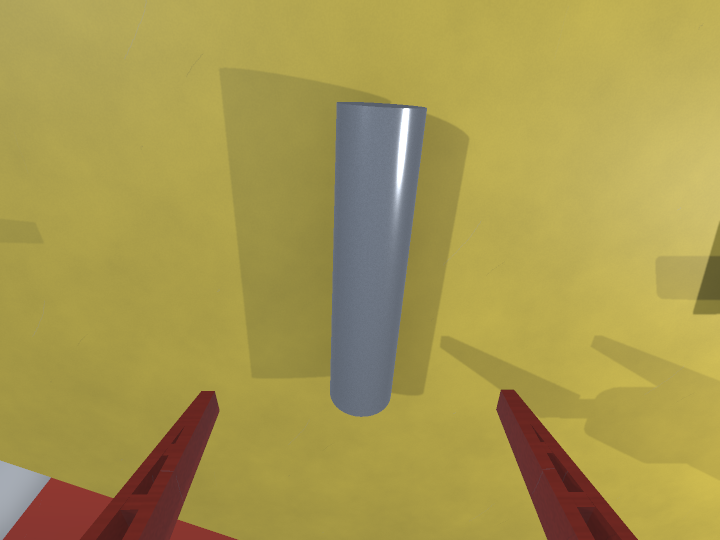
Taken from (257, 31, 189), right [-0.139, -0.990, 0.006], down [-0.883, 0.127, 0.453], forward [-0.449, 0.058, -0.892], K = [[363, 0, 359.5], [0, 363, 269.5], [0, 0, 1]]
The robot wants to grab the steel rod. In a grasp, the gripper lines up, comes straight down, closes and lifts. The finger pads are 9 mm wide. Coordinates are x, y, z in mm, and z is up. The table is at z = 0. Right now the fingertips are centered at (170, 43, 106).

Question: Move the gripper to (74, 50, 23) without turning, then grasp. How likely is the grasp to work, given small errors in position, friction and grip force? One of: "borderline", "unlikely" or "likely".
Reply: unlikely

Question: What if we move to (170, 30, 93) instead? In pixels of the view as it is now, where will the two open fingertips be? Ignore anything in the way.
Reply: (268, 366) and (524, 365)

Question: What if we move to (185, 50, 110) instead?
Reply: (172, 375) and (479, 374)

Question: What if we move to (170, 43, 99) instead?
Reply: (224, 383) and (490, 382)

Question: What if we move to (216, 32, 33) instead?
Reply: (267, 191) and (470, 191)

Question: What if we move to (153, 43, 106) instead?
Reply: (233, 438) and (496, 436)

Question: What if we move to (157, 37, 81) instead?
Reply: (266, 373) and (492, 372)

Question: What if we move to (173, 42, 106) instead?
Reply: (217, 394) and (502, 393)

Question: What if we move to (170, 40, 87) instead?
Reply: (243, 359) and (488, 358)
